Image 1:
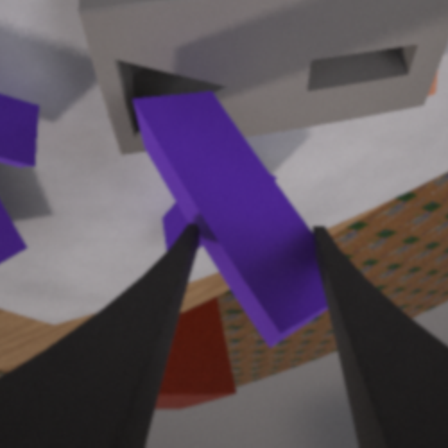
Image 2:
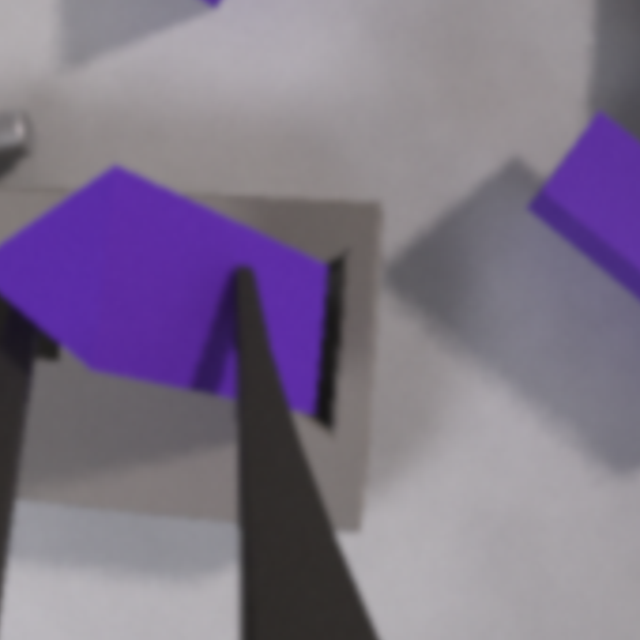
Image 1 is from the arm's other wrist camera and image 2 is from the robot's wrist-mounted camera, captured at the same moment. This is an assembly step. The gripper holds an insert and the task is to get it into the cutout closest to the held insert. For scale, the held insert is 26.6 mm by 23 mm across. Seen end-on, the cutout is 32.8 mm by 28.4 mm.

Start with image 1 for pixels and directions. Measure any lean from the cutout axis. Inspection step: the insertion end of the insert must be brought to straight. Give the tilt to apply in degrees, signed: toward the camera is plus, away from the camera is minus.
-6°
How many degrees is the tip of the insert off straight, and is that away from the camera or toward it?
6°, toward the camera
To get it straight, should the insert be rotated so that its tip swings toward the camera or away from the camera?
Away from the camera
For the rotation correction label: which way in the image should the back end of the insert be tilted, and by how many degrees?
Left, 21°
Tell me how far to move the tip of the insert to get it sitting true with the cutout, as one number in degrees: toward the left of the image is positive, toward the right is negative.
-21°
